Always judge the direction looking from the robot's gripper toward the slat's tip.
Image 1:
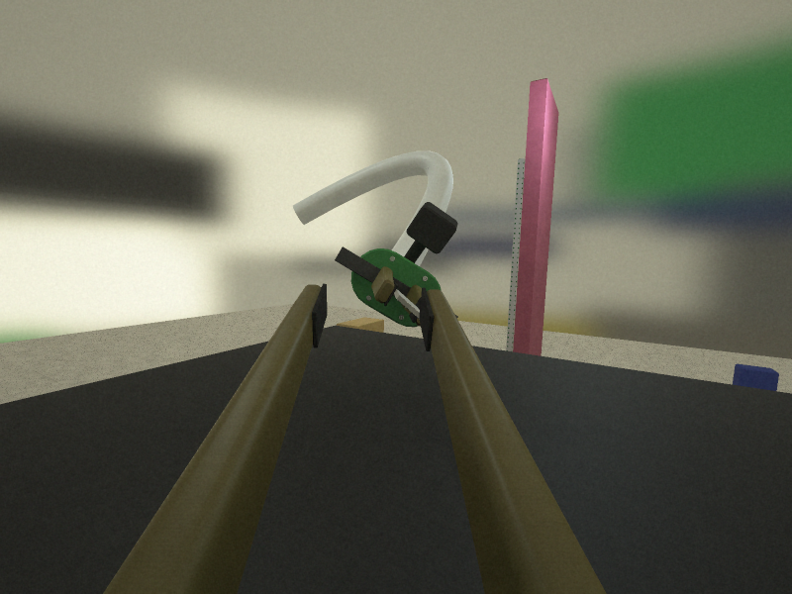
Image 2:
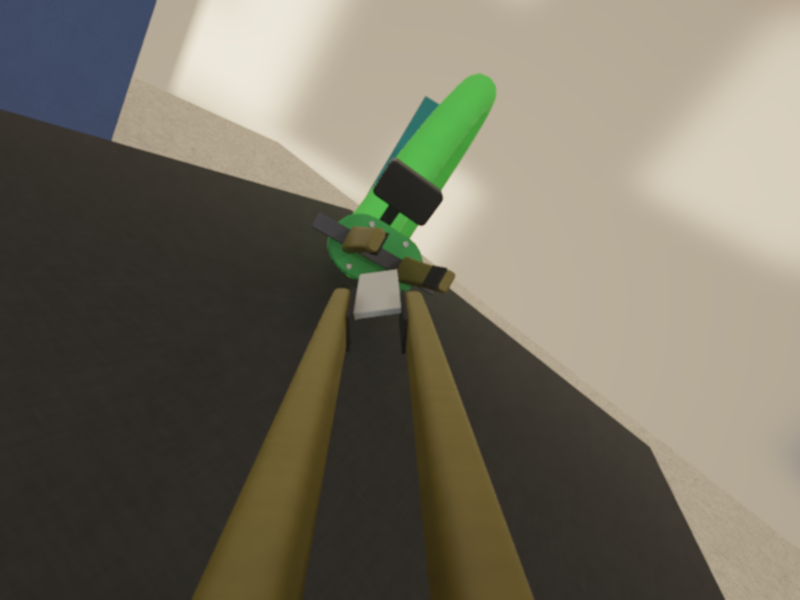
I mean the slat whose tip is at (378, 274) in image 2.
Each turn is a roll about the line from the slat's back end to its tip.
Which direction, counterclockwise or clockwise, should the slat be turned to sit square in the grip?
clockwise
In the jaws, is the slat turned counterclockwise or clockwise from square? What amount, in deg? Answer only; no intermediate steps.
counterclockwise, 11°
